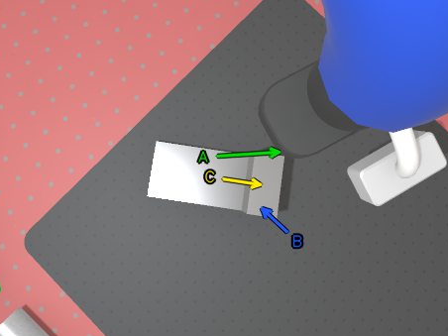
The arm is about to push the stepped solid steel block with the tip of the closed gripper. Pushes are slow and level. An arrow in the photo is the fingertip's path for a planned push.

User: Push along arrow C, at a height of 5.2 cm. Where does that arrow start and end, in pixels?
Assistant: From [223, 179] to [260, 184]

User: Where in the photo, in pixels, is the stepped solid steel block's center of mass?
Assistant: [231, 180]

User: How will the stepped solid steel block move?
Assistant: It slides along with almost no turn.
